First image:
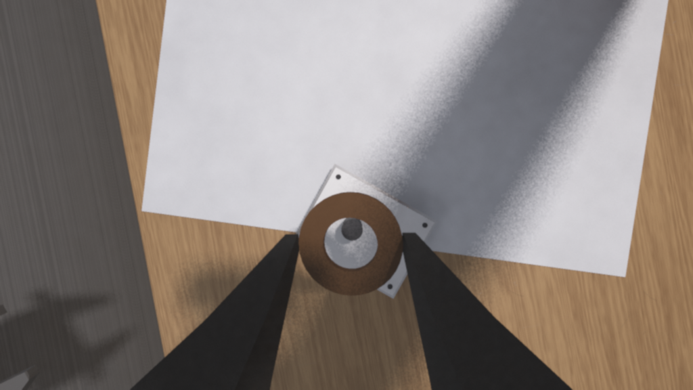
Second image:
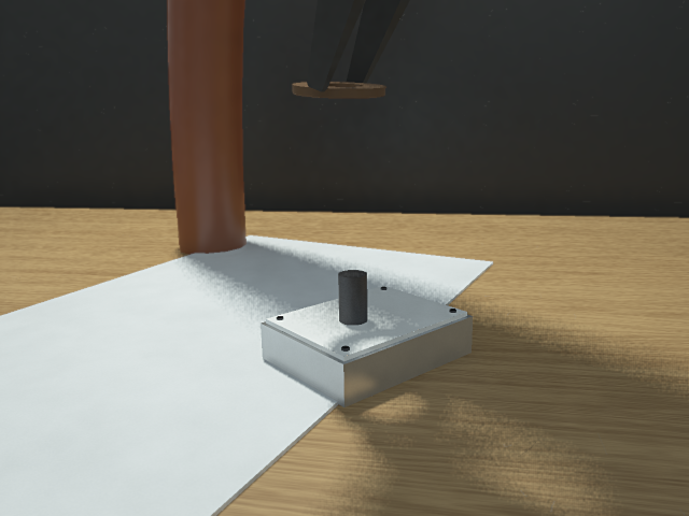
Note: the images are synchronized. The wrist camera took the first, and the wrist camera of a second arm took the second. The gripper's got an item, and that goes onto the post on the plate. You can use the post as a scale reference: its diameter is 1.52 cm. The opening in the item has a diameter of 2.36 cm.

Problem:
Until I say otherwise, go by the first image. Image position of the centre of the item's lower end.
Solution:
(350, 242)
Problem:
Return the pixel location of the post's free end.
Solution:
(352, 229)
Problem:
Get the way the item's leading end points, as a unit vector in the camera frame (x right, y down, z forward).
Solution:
[0.10, -0.10, 0.99]
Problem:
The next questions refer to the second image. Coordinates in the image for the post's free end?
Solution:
(352, 273)
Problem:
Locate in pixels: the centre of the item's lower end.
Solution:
(338, 94)
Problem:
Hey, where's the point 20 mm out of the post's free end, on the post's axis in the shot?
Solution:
(352, 236)
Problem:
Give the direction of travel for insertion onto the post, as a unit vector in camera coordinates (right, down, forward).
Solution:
[0.02, 0.97, 0.25]
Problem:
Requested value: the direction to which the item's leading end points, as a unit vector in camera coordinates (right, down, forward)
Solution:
[-0.02, 0.94, 0.35]
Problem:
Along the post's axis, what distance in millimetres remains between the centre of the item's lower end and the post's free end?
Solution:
90.6 mm
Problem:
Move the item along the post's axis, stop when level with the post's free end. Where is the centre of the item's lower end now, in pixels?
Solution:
(342, 272)
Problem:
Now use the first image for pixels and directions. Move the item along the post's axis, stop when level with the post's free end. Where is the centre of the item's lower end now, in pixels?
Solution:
(352, 221)
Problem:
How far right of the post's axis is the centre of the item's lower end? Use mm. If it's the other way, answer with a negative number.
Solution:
0.0
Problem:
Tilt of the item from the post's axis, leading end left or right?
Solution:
Right
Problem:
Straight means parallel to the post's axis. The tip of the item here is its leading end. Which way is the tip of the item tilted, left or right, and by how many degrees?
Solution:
Right, 4.5 degrees
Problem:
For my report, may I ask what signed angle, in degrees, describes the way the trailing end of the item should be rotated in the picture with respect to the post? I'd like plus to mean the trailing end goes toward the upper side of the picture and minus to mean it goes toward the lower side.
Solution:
+4.2°
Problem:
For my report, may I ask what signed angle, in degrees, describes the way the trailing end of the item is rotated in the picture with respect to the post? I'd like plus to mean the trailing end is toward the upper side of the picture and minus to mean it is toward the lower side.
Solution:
-4.2°
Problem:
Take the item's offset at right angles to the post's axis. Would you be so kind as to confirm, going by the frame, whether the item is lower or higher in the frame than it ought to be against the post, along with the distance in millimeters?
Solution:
Higher, 5.6 mm
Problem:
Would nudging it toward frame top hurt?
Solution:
Yes
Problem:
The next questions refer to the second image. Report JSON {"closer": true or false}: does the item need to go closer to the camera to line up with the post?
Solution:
{"closer": true}
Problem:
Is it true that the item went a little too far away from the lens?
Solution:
Yes
